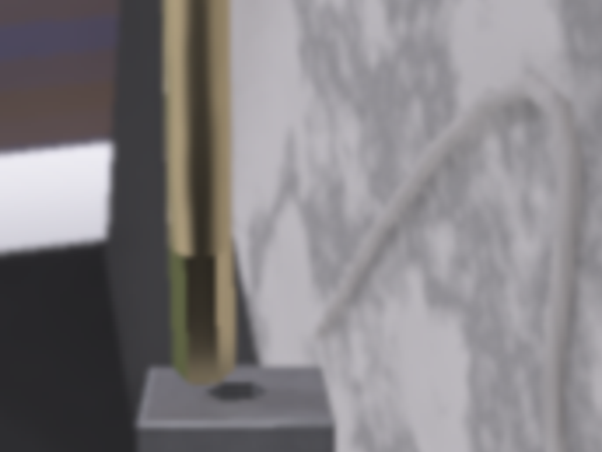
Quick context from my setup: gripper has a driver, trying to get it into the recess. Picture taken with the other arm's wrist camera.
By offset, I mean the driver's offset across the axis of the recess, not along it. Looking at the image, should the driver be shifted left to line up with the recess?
No

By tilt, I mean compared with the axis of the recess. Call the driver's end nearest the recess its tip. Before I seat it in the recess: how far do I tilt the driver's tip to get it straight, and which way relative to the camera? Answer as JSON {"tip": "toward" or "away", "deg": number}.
{"tip": "toward", "deg": 12}
